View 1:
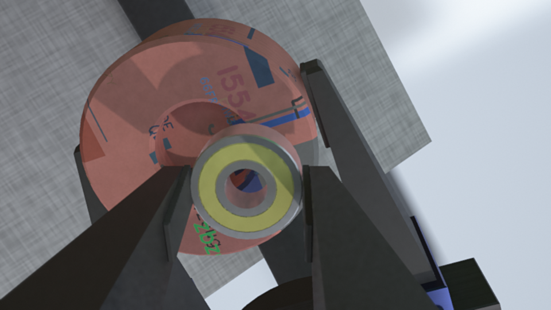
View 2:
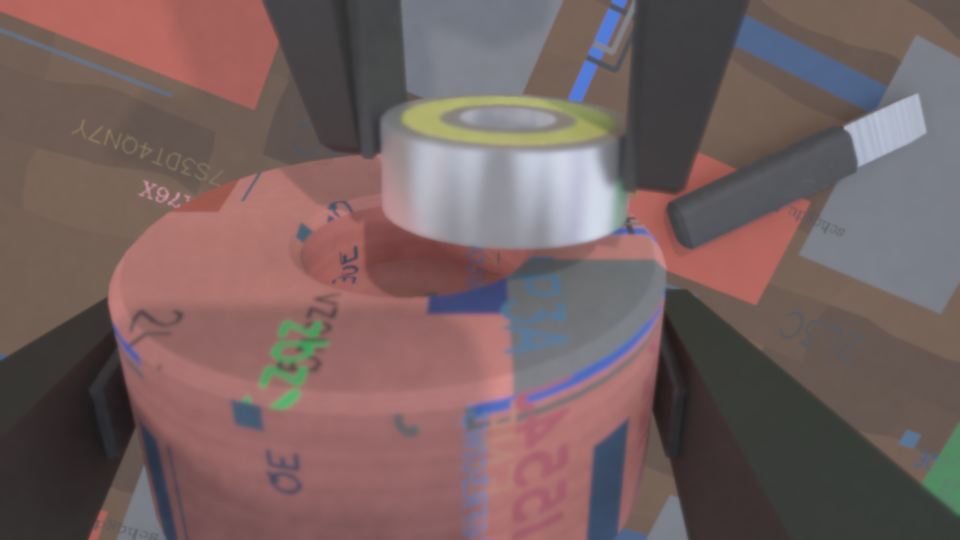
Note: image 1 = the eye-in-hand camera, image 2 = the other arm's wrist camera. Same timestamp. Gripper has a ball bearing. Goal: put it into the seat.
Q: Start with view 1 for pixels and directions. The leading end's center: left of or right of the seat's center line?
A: right
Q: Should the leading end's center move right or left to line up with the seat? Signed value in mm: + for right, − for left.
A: -11.8
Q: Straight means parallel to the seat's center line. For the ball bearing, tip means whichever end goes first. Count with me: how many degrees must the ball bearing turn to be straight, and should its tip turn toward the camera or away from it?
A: 5.0 degrees, toward the camera.
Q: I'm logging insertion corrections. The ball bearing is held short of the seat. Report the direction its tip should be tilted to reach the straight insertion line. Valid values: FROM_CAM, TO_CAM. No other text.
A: TO_CAM
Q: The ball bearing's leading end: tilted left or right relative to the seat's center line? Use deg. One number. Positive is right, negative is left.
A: 1.9
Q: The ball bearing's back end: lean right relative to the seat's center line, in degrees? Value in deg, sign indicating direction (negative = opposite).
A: -1.9
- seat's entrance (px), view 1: (204, 152)
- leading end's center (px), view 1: (249, 174)
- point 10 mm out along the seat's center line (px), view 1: (197, 169)
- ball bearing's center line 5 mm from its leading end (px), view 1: (247, 182)
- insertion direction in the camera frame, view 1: [0.03, -0.39, 0.92]
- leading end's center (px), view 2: (504, 205)
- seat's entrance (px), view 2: (413, 237)
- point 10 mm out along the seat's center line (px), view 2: (410, 153)
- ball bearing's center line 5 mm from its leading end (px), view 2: (506, 157)
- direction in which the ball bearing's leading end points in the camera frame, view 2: [-0.02, 0.93, 0.37]
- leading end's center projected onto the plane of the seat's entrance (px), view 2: (503, 263)
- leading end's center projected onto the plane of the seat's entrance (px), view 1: (251, 162)
